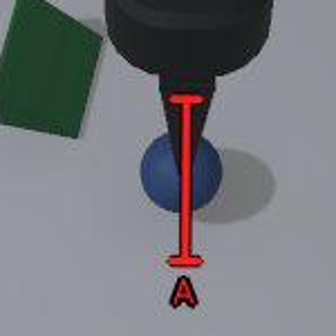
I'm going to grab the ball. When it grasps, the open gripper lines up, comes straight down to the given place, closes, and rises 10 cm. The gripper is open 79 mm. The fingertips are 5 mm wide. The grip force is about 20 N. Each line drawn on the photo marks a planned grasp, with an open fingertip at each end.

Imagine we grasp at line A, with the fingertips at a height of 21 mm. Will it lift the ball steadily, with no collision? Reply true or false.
true
